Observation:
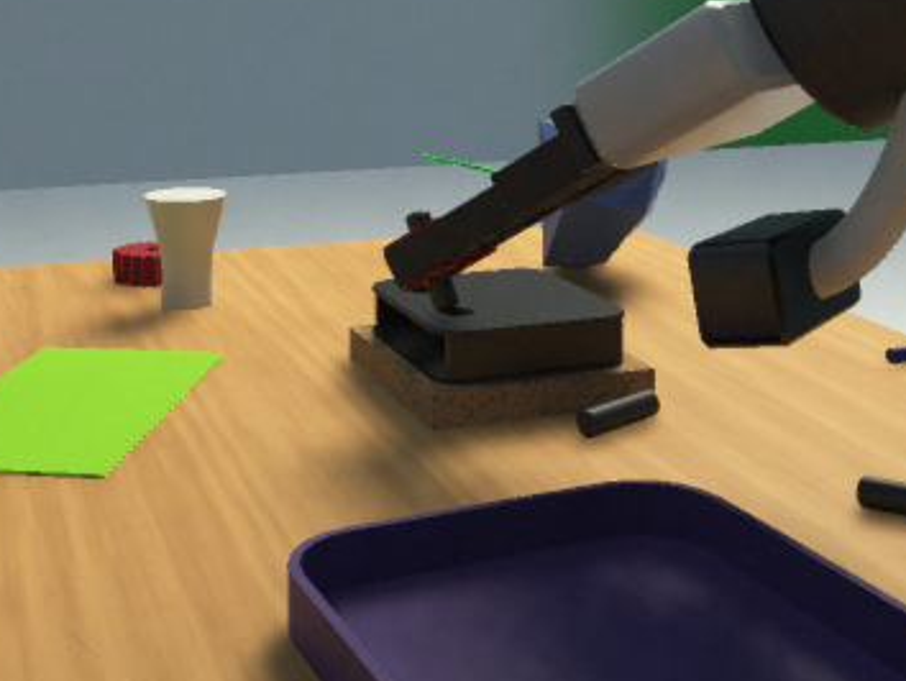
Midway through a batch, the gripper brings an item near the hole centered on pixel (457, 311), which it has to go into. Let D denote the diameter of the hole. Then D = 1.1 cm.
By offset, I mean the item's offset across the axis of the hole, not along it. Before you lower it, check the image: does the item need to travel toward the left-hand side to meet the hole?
No
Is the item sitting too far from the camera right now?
No
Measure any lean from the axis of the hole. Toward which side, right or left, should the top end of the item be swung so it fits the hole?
right
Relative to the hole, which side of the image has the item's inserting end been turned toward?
Right
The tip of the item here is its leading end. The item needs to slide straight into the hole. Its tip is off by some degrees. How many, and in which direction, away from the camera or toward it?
12 degrees, toward the camera.
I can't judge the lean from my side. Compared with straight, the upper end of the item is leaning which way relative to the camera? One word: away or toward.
away
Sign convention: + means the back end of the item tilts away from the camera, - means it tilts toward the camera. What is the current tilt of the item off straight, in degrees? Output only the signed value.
+12
